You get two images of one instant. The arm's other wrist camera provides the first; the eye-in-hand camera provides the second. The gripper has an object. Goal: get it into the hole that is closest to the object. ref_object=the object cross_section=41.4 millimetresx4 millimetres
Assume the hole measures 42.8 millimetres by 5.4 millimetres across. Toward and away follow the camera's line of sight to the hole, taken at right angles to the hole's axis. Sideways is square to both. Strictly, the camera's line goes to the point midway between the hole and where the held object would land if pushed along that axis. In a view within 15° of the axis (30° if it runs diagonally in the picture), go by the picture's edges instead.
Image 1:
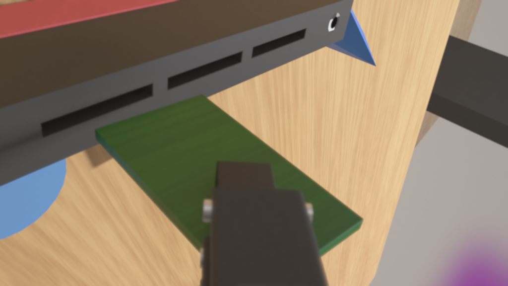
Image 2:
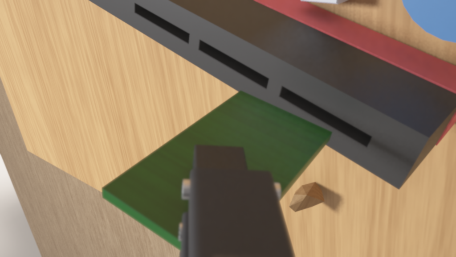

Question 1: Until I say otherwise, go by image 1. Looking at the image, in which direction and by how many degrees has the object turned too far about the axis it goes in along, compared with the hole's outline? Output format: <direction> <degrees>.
counterclockwise 2
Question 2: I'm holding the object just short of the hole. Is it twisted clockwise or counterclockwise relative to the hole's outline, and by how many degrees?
Counterclockwise, 2 degrees.
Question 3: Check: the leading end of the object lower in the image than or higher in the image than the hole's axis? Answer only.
higher
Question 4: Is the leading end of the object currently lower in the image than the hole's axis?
no
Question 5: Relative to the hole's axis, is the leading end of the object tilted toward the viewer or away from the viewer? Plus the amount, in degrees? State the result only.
away, 5°
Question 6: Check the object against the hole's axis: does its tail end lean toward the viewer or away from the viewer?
toward
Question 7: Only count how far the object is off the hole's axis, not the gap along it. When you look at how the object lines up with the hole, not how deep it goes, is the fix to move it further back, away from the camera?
No
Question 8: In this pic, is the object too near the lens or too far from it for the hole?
Too far
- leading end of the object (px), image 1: x=152, y=114
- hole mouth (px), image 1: x=102, y=108
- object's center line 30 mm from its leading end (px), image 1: x=205, y=162
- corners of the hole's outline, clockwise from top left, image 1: x=41, y=123, x=152, y=83, x=152, y=96, x=43, y=138
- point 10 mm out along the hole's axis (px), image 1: x=121, y=121
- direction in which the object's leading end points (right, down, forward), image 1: [-0.66, -0.52, 0.54]
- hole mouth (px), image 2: x=322, y=115
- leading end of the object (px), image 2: x=283, y=114
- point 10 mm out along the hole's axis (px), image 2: x=309, y=124
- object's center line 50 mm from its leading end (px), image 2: x=210, y=180
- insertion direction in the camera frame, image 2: [0.66, -0.39, 0.64]
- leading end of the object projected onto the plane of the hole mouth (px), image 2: x=301, y=103
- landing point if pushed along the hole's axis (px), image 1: x=128, y=98
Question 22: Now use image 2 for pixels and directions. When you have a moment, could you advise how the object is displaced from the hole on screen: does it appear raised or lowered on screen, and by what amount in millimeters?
Raised, 9.1 mm
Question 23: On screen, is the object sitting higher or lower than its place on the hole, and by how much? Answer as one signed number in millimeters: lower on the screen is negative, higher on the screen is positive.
+9.1 mm
